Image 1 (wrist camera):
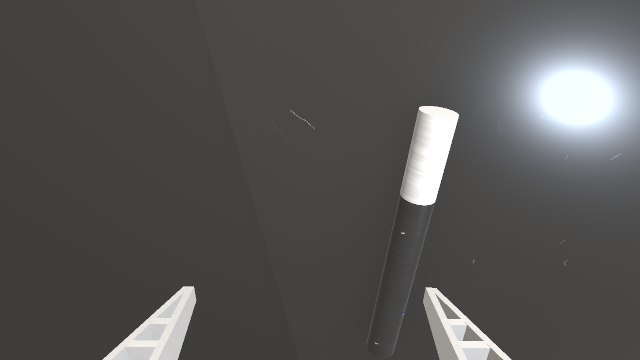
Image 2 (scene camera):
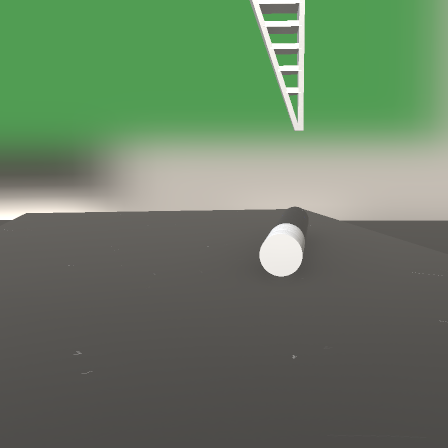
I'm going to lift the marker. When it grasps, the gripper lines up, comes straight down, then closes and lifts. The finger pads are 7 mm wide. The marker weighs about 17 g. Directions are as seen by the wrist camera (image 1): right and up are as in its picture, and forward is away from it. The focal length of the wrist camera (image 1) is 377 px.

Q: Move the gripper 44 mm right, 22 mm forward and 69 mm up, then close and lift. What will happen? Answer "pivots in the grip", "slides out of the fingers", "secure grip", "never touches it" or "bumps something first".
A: secure grip

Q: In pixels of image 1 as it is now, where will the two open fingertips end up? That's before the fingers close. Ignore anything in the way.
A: (318, 111) and (514, 114)

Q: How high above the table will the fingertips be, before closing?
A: 6 mm
